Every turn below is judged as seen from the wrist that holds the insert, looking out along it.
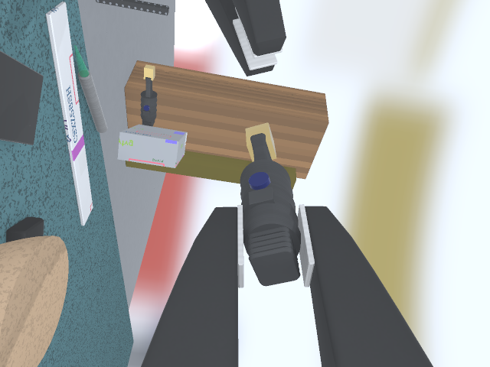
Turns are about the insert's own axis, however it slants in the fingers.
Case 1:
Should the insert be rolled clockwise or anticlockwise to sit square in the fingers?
Clockwise

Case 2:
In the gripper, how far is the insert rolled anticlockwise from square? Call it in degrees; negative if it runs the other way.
17
